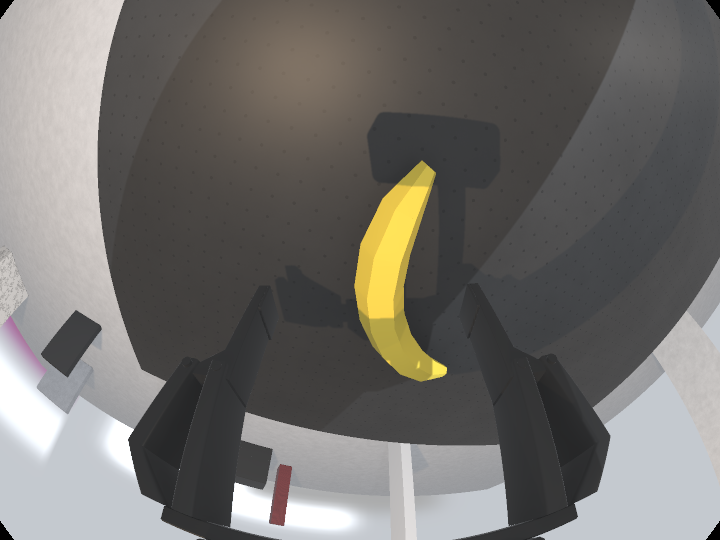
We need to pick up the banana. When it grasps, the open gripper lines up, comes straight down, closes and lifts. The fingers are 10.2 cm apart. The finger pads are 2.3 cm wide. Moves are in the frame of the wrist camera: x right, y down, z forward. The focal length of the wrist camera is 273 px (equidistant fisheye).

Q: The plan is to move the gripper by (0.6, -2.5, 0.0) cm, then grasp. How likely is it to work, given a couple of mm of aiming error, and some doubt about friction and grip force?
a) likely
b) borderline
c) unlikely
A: b

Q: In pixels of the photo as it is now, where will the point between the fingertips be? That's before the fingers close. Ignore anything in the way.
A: (381, 254)
